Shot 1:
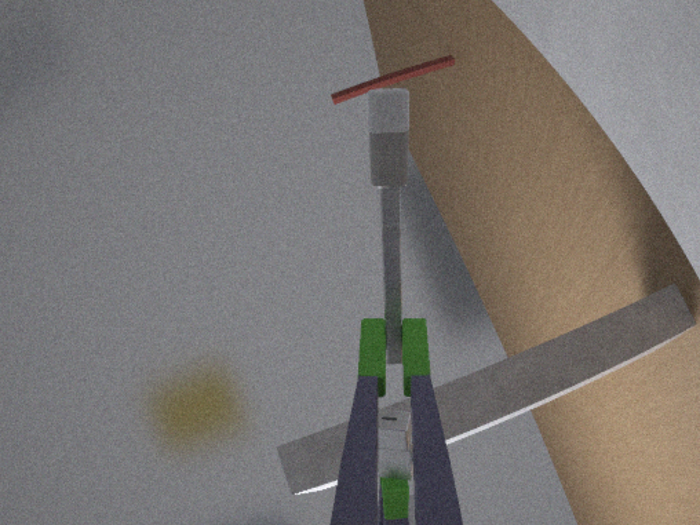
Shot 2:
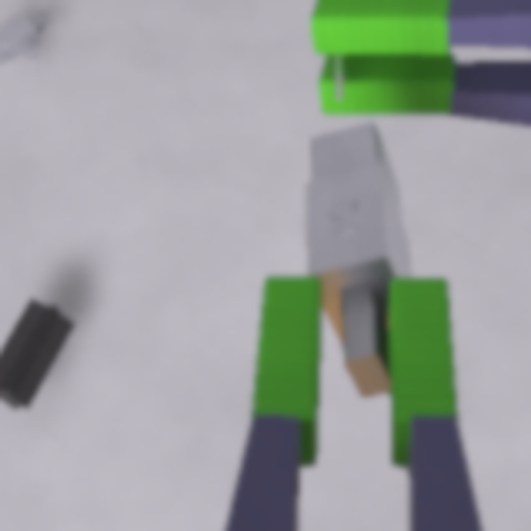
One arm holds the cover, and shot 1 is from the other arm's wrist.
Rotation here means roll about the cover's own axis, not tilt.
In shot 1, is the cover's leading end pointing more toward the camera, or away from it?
Toward

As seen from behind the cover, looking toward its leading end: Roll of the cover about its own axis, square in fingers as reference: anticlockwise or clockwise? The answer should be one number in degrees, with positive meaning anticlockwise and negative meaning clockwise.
+17.4

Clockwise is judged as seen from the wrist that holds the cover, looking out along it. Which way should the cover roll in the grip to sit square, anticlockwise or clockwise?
Clockwise

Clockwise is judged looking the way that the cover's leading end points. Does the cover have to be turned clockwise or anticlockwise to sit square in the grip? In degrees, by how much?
17.4 deg clockwise
